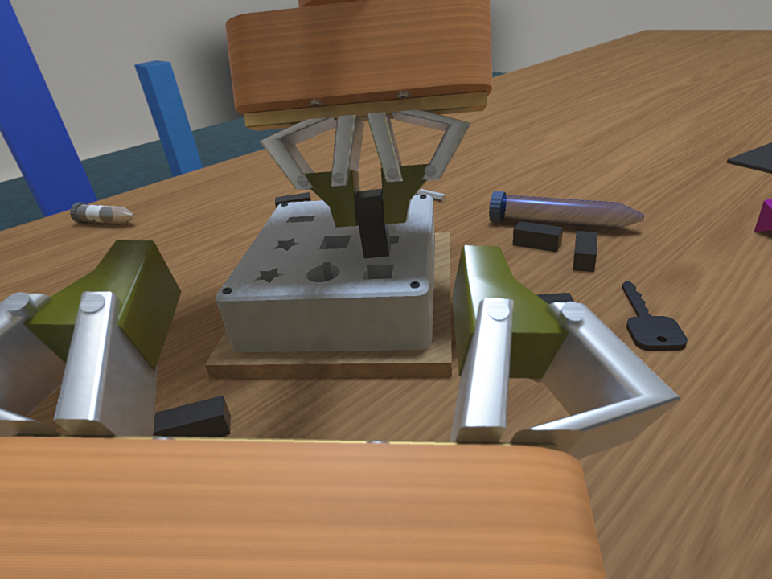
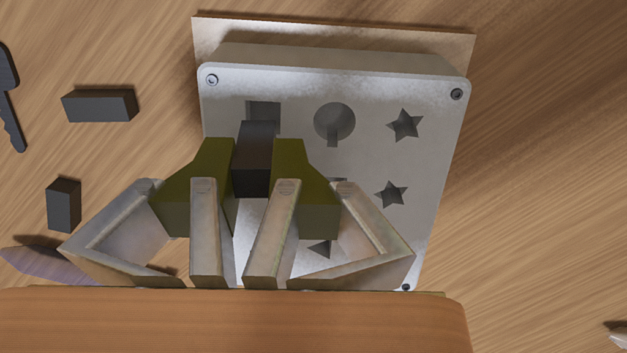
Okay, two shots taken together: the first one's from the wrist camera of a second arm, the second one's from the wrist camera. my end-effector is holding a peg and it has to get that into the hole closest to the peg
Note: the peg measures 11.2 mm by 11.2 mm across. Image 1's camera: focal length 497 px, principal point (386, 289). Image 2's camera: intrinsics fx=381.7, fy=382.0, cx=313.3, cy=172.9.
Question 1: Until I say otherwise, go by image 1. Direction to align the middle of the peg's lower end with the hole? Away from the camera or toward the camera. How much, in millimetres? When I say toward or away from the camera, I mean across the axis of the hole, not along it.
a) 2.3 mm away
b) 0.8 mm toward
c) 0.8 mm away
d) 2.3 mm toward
d
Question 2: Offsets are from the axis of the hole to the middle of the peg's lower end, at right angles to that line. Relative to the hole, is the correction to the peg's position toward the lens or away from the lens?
Toward the lens
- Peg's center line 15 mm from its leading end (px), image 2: (255, 159)
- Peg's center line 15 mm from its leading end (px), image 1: (372, 220)
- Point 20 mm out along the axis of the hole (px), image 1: (373, 230)
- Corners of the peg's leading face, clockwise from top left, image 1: (366, 249), (391, 246), (389, 256), (363, 258)
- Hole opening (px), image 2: (263, 118)
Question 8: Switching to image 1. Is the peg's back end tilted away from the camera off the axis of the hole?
Yes
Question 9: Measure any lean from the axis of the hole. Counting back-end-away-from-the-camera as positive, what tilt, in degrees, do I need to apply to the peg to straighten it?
-7 degrees
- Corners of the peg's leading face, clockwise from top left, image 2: (241, 119), (275, 119), (276, 147), (244, 147)
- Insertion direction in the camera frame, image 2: [0.01, -0.52, 0.85]
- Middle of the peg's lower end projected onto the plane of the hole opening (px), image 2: (262, 124)
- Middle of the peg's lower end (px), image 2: (259, 134)
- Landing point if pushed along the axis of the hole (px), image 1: (379, 268)
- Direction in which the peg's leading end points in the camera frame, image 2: [-0.03, -0.61, 0.79]
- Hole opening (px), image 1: (378, 271)
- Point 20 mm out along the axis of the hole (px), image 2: (255, 143)
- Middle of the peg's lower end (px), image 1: (377, 252)
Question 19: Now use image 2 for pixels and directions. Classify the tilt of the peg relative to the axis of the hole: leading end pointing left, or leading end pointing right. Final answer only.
Left
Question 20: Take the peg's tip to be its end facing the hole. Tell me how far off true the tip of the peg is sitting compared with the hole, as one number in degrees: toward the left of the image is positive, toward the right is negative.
4°
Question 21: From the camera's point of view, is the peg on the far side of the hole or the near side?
The far side
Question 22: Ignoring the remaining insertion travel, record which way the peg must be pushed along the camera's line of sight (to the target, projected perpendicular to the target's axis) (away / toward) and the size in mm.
Toward, 2.4 mm
